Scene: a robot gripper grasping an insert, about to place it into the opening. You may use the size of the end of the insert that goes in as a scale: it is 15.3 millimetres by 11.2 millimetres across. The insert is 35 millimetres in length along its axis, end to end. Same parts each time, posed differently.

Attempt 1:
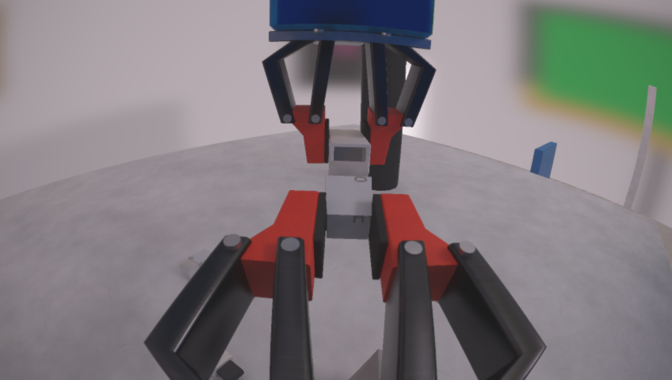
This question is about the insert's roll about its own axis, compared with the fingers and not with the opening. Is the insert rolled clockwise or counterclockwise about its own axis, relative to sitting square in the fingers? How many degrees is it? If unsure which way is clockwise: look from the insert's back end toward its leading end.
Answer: 0°
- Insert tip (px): [347, 172]
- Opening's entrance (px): [349, 159]
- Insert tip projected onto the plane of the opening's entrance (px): [344, 160]

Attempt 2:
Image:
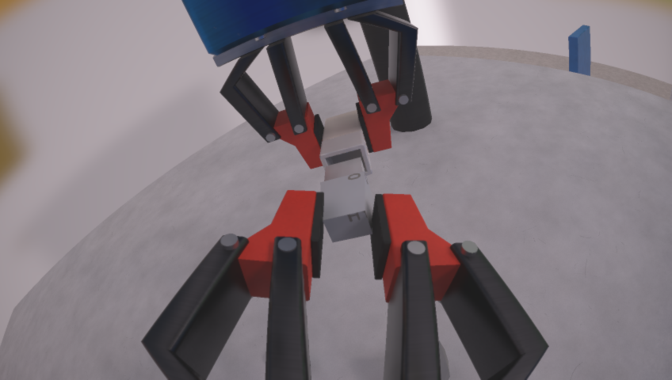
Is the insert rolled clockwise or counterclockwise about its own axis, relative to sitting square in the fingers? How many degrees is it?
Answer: 19° counterclockwise
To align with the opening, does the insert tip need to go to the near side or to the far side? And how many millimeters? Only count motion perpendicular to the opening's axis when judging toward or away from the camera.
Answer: 0.1 mm to the near side
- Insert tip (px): [346, 172]
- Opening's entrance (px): [346, 165]
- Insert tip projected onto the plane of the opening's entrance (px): [346, 165]

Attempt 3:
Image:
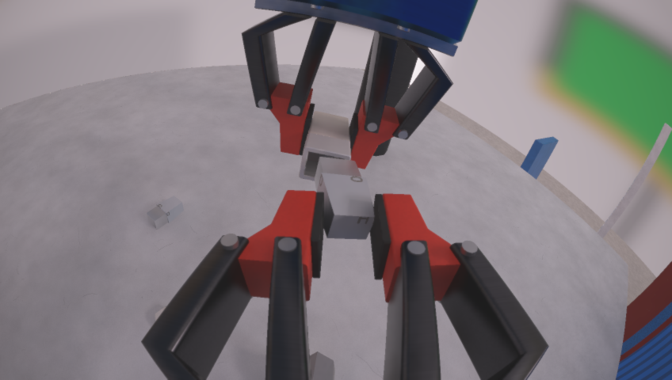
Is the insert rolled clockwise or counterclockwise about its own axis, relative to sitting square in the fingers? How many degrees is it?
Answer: 12° clockwise
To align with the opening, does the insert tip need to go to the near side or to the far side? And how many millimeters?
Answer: 0.9 mm to the far side
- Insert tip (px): [334, 169]
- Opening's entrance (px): [324, 167]
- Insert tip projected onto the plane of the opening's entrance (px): [334, 166]
